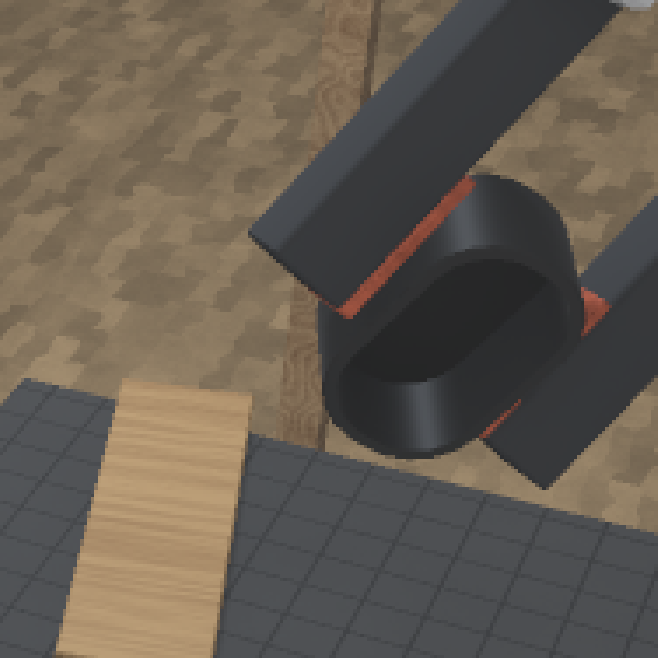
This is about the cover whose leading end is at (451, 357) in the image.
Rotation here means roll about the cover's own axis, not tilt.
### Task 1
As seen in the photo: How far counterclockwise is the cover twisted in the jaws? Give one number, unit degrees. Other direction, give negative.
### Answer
8

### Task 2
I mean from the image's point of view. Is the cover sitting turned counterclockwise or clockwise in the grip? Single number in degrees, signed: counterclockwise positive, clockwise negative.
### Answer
8
